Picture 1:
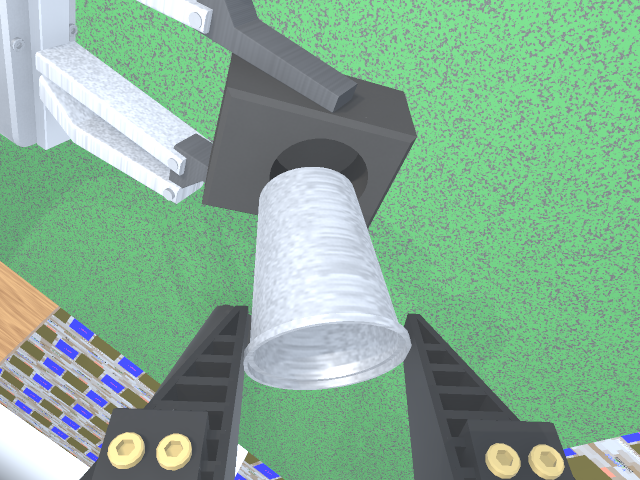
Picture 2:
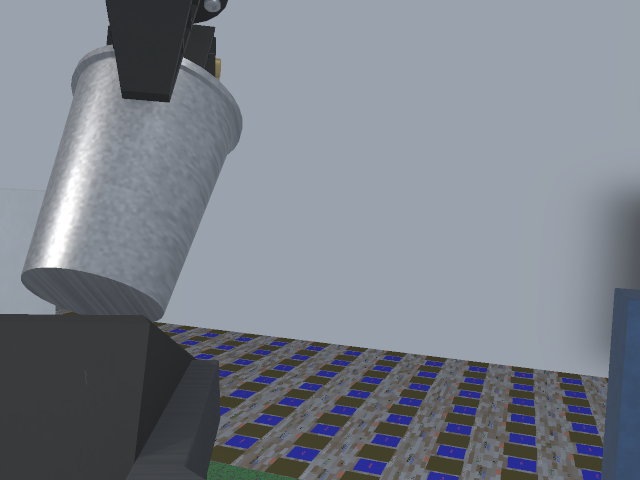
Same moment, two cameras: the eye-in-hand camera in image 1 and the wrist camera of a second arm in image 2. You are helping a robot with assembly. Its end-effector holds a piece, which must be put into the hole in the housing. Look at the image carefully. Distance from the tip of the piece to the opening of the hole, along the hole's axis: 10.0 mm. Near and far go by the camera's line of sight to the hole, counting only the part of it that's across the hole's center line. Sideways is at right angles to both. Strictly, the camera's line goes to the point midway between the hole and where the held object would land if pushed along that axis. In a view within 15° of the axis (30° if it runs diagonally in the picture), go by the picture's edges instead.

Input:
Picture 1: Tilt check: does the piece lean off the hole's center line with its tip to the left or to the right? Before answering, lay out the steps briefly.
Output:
Tip at [307, 199]
50 mm back along its center line: [327, 357]
If it were straight, that would be at [312, 341]
The difference has a component of 14.7 px to the right
At about 4.2 px/mm, that's 14.7 / 4.2 = 3.5 mm
Its back end leans asin(3.5 / 50) = 4° that way, so its tip points to the left
So: Left

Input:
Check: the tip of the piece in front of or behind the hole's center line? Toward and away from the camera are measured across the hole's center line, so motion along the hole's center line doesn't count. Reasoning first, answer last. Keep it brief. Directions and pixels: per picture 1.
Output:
Picture 1: tip at [307, 199], hole at [318, 179]
Picture 2: tip at [94, 298], hole at [90, 350]
Let g be the gap along the axis, d the offset away from picture 1's camera, and s the offset to the right in picture 1
s ≈ -3.8 mm
In picture 1 it looks 5.8 mm out along the axis: 0.63 g + 0.78 d + 0.01 s = 5.8
In picture 2 it looks 10.5 mm out along the axis: 0.99 g + 0.01 d - 0.16 s = 10.5
Solving: g = 10.0 mm, d = -0.6 mm
So: In front

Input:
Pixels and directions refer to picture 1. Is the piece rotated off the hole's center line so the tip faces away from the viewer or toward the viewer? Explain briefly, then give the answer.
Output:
Tip at [307, 199]
50 mm back along its center line: [327, 357]
If it were straight, that would be at [312, 341]
The difference has a component of 19.2 px away from the viewer
At about 2.32 px/mm, that's 19.2 / 2.32 = 8.3 mm
Its back end leans asin(8.3 / 50) = 10° that way, so its tip points toward the viewer
So: Toward

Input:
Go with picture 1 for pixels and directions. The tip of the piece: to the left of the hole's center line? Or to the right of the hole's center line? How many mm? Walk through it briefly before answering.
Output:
Tip at [307, 199], hole at [318, 179]
Gap along the axis ≈ 10.0 mm
Pushed straight in, it lands at [306, 178]
Its miss has a component of 12.2 px to the left
Scale that way ≈ 3.2 px/mm
Offset = 12.2 / 3.2 = 3.8 mm
So: 3.8 mm left

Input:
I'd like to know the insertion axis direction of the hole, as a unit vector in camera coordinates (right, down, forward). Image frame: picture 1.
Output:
[-0.04, -0.71, 0.70]

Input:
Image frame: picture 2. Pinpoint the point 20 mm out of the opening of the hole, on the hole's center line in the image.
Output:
[104, 258]

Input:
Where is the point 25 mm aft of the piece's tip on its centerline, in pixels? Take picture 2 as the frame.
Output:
[129, 195]

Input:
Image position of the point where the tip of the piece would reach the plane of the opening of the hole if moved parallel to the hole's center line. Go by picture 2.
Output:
[86, 347]
